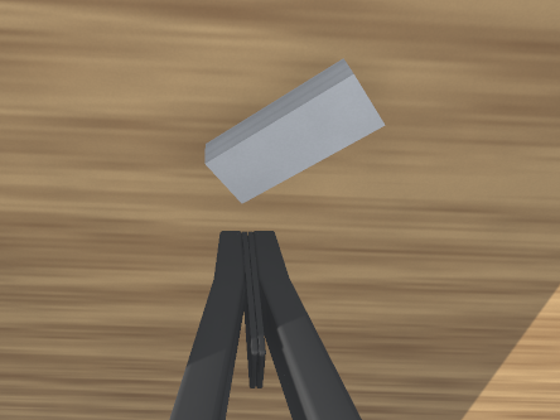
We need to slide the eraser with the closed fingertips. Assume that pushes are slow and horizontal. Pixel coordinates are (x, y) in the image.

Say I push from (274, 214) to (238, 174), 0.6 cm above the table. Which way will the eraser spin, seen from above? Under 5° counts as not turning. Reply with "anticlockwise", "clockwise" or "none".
clockwise
